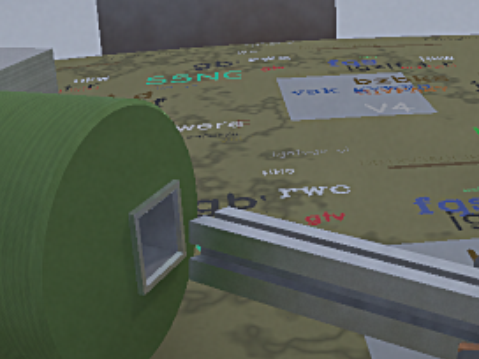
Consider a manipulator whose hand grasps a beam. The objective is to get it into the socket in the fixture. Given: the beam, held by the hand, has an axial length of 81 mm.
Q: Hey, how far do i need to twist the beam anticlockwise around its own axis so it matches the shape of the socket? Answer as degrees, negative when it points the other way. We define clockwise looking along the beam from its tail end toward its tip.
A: +9
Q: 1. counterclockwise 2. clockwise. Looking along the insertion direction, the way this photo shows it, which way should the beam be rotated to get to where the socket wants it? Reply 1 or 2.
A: 1
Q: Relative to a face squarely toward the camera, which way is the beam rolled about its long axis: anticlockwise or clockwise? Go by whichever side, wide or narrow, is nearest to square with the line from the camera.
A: anticlockwise
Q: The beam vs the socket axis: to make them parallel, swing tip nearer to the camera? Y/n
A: yes
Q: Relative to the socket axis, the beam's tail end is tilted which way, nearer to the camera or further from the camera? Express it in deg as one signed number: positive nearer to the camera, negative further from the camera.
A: +10
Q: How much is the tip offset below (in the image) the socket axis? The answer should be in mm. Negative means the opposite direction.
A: 0
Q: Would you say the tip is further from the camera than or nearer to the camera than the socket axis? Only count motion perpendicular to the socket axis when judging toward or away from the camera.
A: further
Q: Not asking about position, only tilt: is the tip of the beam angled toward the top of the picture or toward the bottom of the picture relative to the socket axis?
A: up
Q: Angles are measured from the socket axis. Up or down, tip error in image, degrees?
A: Up 5°
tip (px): (209, 242)
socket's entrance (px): (162, 236)
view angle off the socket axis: 61°
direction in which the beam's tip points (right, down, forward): [-0.81, -0.22, 0.55]
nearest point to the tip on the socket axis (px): (199, 243)
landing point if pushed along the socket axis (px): (172, 236)
